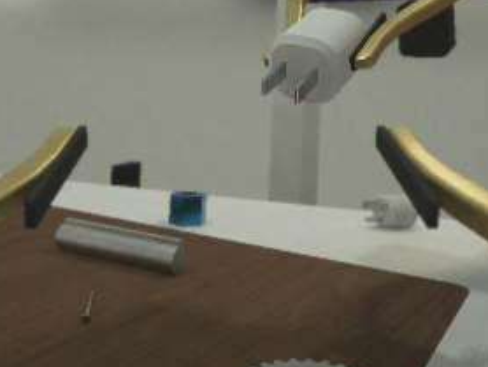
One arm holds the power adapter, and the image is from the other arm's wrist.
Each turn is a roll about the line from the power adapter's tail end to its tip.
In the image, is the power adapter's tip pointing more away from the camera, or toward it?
Toward

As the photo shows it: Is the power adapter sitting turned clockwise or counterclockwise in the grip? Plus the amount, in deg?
11° clockwise

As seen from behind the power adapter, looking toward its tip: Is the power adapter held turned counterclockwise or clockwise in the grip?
Counterclockwise

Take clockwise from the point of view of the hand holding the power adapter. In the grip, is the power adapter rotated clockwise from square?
No

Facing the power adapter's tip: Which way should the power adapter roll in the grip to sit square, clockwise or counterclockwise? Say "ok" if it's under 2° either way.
Counterclockwise
